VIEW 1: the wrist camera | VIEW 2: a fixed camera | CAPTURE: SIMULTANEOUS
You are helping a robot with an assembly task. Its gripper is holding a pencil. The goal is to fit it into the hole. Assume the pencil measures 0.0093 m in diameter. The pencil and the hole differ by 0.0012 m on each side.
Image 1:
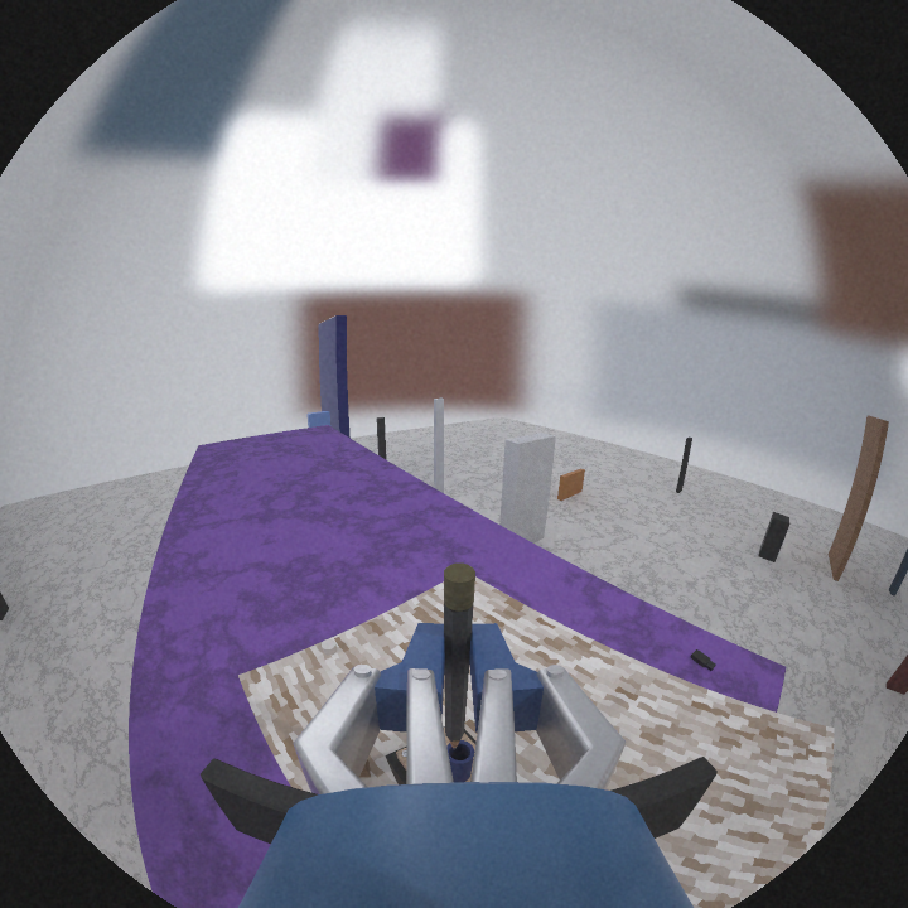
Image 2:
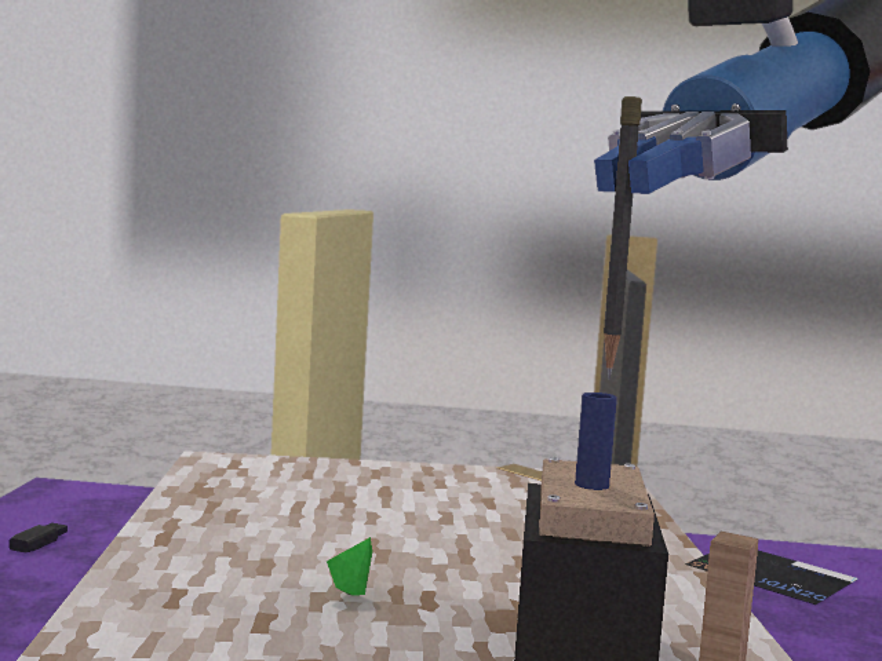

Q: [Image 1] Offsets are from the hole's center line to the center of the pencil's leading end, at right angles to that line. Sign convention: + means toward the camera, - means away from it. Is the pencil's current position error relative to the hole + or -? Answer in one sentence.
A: The error is +.
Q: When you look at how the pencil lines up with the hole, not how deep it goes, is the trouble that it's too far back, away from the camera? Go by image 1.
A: No
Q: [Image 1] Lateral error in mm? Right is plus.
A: -3.1 mm
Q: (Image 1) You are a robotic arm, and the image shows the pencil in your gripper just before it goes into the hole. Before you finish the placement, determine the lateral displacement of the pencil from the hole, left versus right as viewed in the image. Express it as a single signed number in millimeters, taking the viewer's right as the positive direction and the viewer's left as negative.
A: -3.1 mm
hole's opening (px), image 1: (459, 751)
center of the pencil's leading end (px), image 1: (454, 749)
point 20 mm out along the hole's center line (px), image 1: (460, 739)
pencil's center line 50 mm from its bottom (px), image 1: (455, 710)
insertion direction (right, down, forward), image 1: [-0.01, 0.96, 0.29]
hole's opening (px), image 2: (599, 395)
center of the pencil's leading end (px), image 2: (608, 379)
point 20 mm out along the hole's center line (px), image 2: (602, 354)
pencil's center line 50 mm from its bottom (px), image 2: (617, 276)
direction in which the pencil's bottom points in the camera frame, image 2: [-0.06, 0.99, 0.13]
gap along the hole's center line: 8.4 mm
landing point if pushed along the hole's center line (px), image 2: (607, 396)
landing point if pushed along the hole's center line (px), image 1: (454, 754)
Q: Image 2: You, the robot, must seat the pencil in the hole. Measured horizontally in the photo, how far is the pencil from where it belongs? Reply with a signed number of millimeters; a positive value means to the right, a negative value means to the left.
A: +3.7 mm
